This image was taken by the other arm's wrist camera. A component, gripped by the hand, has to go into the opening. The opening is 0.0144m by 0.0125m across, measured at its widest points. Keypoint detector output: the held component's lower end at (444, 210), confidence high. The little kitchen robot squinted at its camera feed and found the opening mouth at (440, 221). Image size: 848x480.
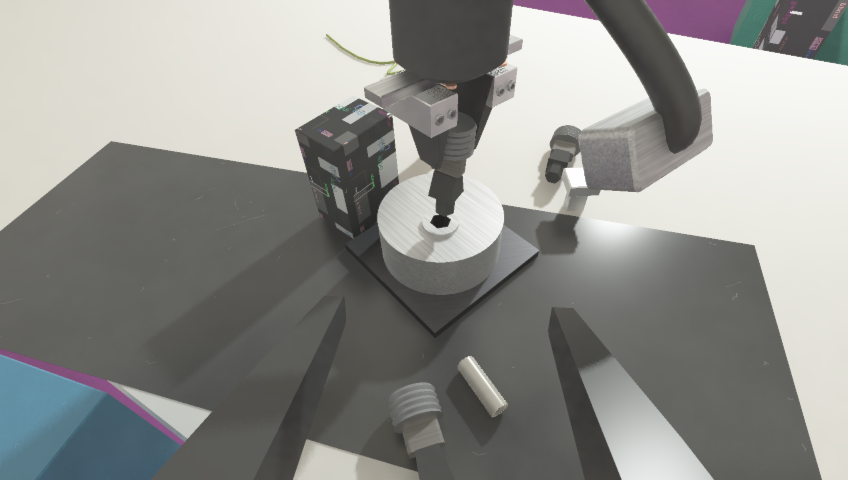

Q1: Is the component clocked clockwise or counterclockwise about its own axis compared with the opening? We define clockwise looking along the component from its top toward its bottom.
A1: Counterclockwise

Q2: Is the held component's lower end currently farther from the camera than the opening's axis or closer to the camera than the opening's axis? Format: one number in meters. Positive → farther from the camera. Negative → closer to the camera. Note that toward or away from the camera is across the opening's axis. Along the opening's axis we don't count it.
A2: -0.0007

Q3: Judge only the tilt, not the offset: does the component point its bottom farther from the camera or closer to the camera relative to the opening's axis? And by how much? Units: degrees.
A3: Closer, 3°

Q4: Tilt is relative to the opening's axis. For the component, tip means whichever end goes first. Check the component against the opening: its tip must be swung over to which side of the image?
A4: Right

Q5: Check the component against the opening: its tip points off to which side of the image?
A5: Left

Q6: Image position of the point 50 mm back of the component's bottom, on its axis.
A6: (450, 143)

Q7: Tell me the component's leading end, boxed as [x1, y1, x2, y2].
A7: [436, 203, 453, 216]

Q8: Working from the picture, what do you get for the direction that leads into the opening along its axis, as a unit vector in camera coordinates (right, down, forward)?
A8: [0.03, 0.67, 0.75]

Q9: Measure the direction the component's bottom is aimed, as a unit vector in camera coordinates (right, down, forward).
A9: [-0.03, 0.70, 0.71]

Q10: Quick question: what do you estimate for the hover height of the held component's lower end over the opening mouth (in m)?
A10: 0.0109 m

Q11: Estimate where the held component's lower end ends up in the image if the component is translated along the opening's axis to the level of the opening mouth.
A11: (444, 221)

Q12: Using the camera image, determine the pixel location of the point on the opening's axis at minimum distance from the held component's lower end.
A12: (440, 209)

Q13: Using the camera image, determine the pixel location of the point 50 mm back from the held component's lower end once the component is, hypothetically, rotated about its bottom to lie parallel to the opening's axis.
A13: (444, 146)
